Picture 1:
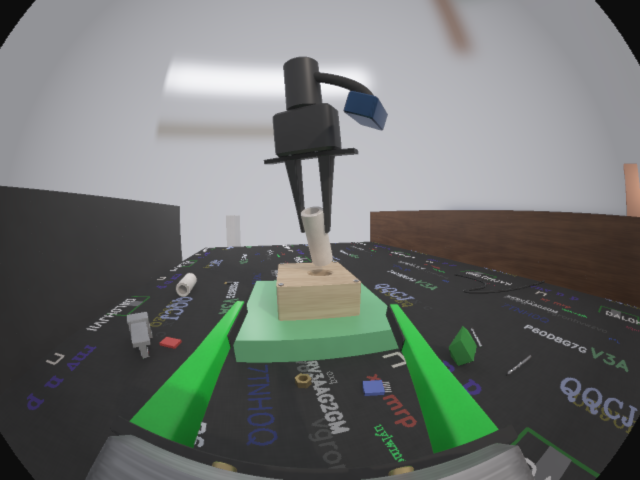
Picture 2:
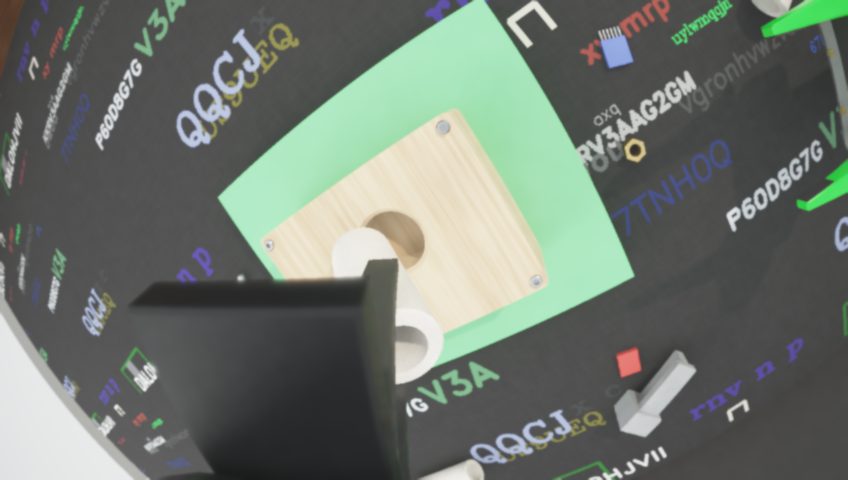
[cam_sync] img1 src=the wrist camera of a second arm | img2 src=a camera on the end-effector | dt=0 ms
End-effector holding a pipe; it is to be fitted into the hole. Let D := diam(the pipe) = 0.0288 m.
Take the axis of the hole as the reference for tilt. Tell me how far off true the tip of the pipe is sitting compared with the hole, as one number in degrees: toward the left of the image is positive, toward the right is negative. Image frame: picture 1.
-10°

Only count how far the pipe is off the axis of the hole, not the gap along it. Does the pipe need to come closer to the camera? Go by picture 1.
Yes.

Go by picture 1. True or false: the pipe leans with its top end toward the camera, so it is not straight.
True

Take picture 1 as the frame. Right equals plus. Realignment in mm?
-3.5 mm

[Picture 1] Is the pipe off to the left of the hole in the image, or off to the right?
It's off to the right.
